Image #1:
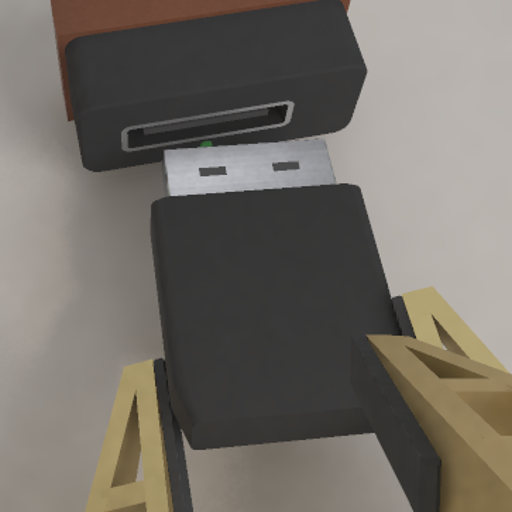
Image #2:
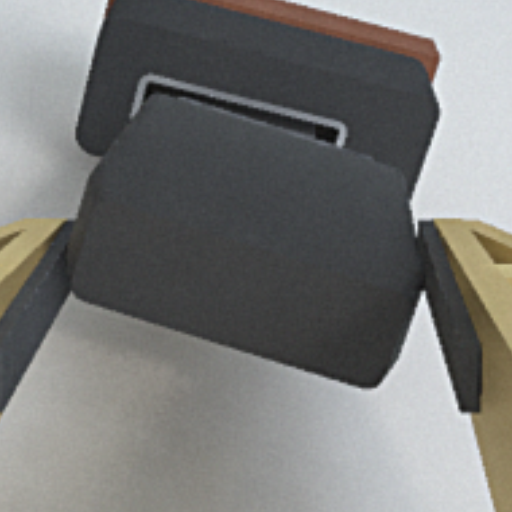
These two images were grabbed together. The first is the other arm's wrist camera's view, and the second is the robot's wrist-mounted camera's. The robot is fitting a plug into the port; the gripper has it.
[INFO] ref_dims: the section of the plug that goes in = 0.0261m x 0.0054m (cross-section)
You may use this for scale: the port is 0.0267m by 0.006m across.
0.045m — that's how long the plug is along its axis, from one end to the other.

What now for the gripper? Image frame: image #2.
Tilt the plug's back end 3° right and 9° away from the camera, pivoting on its leading end. Shift the plug 0.0043 m left. Then slide it straight in.

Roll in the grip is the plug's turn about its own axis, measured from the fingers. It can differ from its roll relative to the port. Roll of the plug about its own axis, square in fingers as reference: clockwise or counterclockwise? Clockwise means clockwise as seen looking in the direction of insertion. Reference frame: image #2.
Clockwise
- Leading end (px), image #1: (242, 153)
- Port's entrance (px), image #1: (207, 126)
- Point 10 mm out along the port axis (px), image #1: (221, 179)
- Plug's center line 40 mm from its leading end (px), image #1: (289, 388)
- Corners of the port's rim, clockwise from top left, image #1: (127, 129), (288, 103), (284, 122), (127, 148)
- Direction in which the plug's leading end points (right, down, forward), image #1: [-0.11, -0.77, 0.62]
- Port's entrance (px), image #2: (239, 124)
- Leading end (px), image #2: (271, 145)
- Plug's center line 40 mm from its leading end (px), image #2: (244, 270)
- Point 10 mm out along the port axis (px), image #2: (236, 157)
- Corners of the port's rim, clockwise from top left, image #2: (147, 80), (340, 128), (328, 168), (136, 120)
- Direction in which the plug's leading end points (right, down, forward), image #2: [0.03, -0.14, 0.99]
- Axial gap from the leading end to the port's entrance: 0.0067 m
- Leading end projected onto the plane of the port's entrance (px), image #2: (271, 124)
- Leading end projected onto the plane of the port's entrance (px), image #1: (233, 118)

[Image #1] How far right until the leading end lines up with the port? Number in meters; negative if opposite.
-0.0043

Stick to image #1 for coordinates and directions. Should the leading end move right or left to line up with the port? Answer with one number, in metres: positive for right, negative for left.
-0.0043

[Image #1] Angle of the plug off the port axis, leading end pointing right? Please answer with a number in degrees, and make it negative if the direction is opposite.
3

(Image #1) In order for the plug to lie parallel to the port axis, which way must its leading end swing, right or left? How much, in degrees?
Left, 3°

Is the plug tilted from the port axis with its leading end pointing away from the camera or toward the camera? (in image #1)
Away

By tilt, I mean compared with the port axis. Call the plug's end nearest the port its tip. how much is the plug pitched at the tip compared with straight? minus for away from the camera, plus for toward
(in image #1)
-9°
